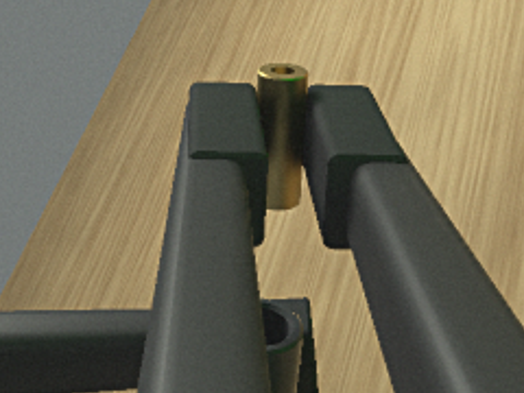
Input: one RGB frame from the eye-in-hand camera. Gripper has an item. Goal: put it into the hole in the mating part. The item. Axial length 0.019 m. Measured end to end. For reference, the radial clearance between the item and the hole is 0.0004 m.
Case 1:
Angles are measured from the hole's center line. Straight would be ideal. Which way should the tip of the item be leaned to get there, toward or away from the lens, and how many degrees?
Away from the lens, 3.7°

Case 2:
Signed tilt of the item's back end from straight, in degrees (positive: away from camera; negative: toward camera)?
+3.7°

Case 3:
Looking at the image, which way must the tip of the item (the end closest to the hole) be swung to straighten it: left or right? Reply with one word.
left

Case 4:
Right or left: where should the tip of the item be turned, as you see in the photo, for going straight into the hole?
left

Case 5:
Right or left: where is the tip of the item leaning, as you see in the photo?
right

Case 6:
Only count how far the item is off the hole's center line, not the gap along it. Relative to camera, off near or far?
Far

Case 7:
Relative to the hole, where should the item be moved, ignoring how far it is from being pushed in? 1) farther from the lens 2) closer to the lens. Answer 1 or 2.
2
